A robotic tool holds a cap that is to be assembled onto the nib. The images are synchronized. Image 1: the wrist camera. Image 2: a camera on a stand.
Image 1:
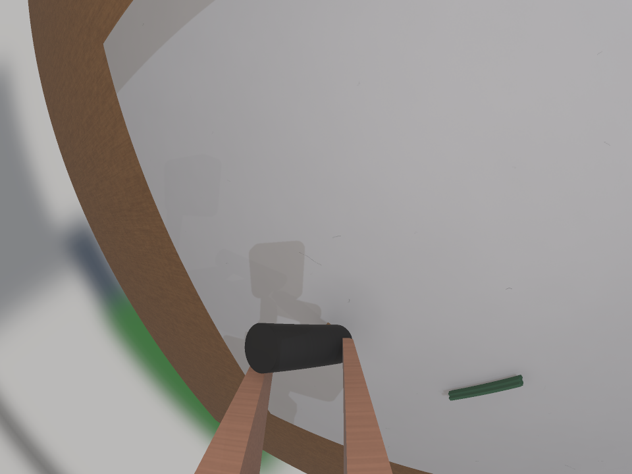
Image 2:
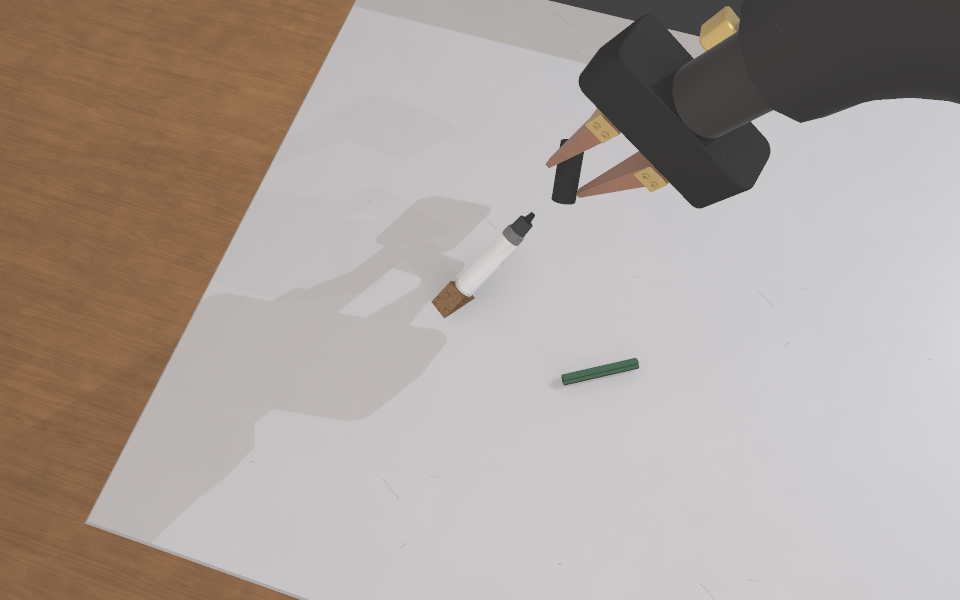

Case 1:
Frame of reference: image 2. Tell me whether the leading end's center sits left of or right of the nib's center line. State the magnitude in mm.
right, 9.8 mm
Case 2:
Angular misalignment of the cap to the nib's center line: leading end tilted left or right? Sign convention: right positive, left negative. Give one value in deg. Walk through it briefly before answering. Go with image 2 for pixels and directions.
Leading end at [563, 200]
30 mm back along its center line: [569, 162]
If it were straight, that would be at [590, 171]
The difference has a component of 21.9 px left
At about 1.35 px/mm, that's 21.9 / 1.35 = 16.2 mm
Its back end leans asin(16.2 / 30) = 33° that way, so its leading end points right
Answer: 33
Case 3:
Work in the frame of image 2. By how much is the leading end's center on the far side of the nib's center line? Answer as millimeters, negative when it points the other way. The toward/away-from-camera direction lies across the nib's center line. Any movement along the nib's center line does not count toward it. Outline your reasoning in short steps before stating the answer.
Leading end at [563, 200], nib at [533, 213]
Gap along the axis ≈ 22.5 mm
Pushed straight on, it lands at [543, 222]
Its miss has a component of 1.0 px away from the camera
Scale that way ≈ 0.31 px/mm
Offset = 1.0 / 0.31 = 3.2 mm
Answer: 3.2
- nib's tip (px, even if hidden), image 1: [319, 343]
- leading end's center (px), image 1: [336, 344]
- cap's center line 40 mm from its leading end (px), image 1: [270, 347]
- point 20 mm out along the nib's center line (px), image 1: [314, 345]
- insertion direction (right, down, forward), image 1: [0.12, 0.28, 0.95]
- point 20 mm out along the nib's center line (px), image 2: [551, 194]
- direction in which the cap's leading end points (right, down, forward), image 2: [-0.12, 0.90, 0.41]
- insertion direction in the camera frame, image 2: [-0.65, 0.68, 0.35]
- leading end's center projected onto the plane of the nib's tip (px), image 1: [338, 341]
